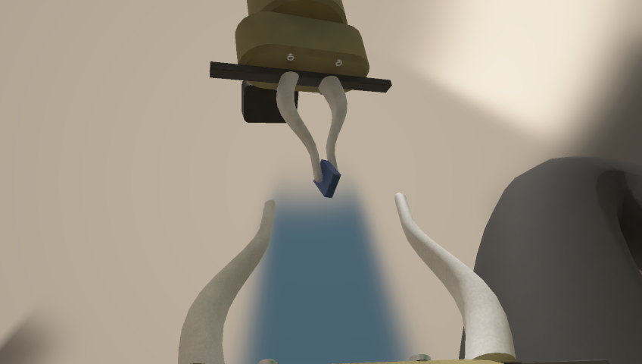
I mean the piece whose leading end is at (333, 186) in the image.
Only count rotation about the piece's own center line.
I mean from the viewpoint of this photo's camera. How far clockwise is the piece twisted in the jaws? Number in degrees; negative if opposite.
+11
